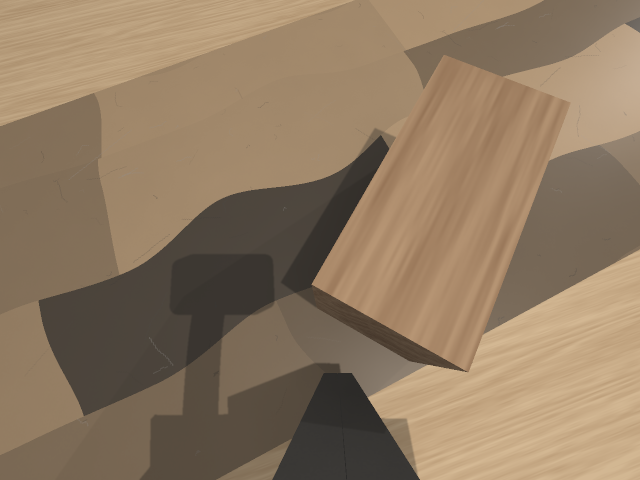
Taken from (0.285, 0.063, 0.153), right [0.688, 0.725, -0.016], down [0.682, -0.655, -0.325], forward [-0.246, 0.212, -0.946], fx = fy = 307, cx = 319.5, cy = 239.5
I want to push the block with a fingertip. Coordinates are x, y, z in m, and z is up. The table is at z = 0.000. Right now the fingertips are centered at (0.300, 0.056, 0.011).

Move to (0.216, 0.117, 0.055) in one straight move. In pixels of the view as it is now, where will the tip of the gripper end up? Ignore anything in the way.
(303, 111)

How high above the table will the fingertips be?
0.055 m

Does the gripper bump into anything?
Yes.
